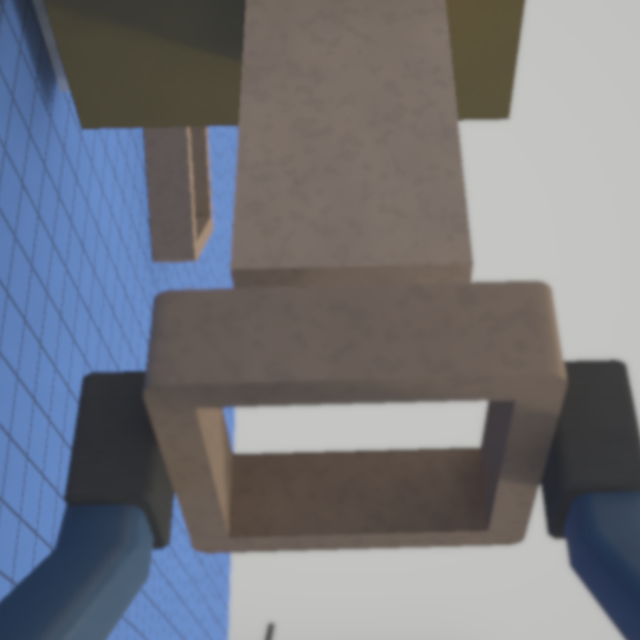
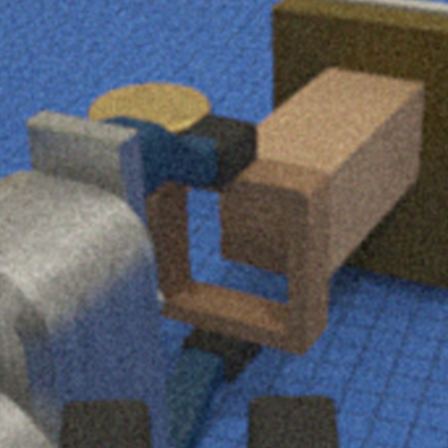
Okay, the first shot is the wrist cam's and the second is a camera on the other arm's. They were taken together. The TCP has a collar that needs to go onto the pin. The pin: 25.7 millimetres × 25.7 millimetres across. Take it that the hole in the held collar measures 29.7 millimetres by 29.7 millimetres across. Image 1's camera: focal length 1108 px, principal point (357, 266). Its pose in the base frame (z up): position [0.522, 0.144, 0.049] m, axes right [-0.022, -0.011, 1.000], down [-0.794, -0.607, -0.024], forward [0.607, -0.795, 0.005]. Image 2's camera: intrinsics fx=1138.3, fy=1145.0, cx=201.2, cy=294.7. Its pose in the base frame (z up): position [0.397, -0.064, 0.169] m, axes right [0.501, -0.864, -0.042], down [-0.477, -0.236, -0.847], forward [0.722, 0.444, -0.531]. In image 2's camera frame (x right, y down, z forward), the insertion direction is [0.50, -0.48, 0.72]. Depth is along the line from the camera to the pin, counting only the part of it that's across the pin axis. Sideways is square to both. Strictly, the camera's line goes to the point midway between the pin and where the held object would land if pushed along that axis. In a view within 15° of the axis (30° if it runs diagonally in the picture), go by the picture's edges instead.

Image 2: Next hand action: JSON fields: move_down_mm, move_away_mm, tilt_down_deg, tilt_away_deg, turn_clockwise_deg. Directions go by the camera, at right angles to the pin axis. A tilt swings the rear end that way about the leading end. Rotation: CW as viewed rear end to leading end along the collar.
{"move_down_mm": 1.0, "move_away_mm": -0.8, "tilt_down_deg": 0, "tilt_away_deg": 1, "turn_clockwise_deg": 0}
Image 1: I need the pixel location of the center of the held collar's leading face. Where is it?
(355, 386)
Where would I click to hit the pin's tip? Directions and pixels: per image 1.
(353, 334)
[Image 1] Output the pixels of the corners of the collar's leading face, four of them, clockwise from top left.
(150, 288), (554, 277), (513, 462), (200, 471)
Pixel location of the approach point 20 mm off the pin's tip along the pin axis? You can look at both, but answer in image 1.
(357, 495)
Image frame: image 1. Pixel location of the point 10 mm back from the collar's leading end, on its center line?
(357, 470)
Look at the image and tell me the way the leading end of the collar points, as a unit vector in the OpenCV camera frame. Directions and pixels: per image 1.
[-0.02, -0.80, 0.60]
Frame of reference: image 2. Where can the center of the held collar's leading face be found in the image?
(247, 235)
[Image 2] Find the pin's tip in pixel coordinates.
(269, 221)
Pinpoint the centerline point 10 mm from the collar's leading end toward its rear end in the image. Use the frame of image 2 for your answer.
(225, 256)
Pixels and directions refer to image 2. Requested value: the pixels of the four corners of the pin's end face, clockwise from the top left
(217, 157), (323, 180), (321, 284), (220, 259)
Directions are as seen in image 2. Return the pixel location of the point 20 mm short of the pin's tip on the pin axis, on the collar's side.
(225, 263)
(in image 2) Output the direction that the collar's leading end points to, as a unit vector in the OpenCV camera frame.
[0.49, -0.48, 0.73]
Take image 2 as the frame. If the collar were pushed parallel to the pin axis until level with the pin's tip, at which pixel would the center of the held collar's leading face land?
(264, 220)
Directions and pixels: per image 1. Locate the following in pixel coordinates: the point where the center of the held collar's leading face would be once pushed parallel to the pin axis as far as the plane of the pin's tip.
(353, 327)
